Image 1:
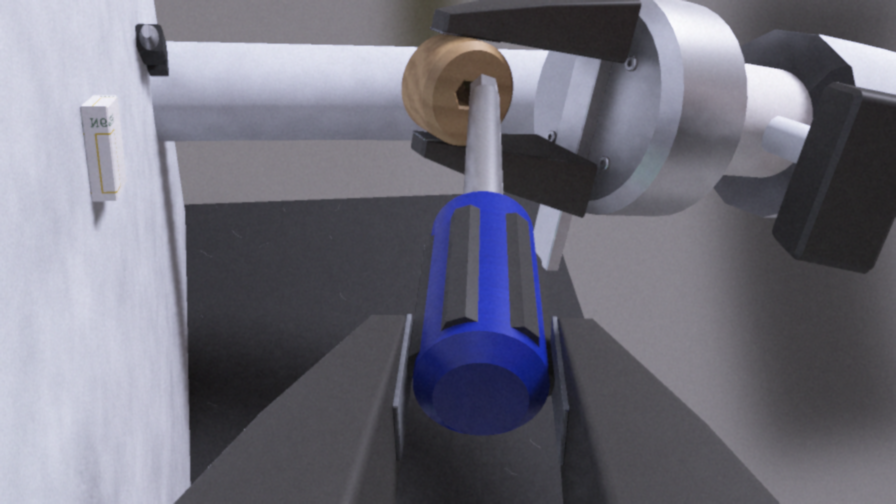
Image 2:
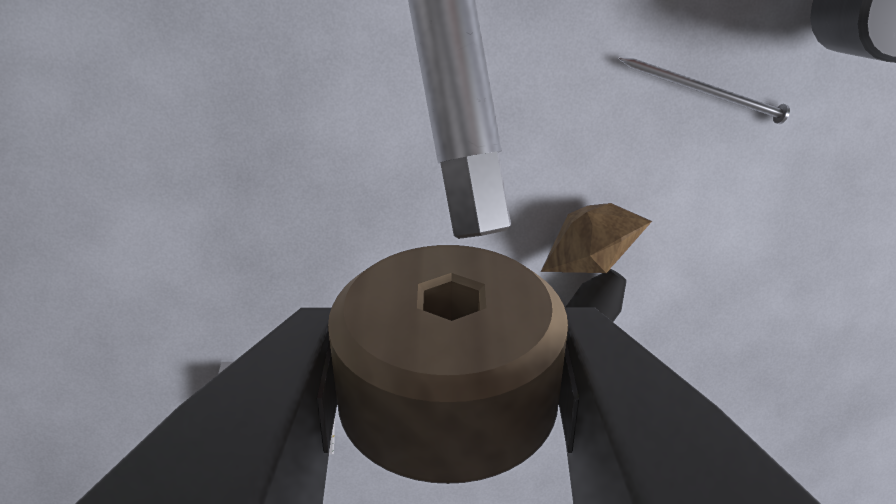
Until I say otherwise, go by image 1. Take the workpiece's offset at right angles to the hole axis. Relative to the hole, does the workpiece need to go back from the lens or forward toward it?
Back from the lens, 2 mm.
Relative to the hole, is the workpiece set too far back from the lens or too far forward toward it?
Too far forward toward the lens, 2 mm.
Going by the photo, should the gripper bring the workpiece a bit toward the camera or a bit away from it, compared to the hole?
A bit away from the camera, 2 mm.
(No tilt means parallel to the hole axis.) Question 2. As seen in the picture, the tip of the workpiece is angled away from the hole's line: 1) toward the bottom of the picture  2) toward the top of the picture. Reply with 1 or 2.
2
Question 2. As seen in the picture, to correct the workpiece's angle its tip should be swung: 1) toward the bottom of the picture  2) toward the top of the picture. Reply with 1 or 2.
1
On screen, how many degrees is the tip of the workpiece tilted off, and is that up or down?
17°, up
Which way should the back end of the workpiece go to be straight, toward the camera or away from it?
Away from the camera, by 26°.
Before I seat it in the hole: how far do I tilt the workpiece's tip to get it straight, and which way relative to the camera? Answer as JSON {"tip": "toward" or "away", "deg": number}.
{"tip": "toward", "deg": 26}
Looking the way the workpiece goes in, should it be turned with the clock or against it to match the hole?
Against it
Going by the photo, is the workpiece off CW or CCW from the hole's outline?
It's off 4° CW.
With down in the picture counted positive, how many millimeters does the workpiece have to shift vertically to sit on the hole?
4 mm
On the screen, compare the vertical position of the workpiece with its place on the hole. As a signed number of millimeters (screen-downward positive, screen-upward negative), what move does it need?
+4 mm
